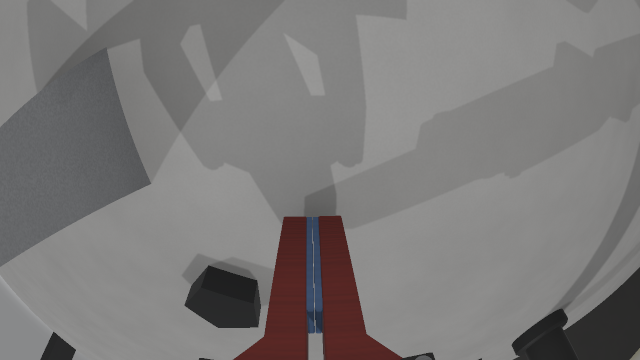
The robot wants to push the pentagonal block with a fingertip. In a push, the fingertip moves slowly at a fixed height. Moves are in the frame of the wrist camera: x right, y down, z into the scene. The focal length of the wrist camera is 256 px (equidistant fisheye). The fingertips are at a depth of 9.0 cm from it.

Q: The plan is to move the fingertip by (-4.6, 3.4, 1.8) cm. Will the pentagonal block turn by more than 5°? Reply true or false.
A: true

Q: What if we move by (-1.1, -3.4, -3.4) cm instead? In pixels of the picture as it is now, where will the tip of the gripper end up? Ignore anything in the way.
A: (261, 112)

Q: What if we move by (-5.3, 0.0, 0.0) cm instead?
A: (180, 227)

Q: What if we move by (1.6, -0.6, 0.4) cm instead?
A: (355, 213)
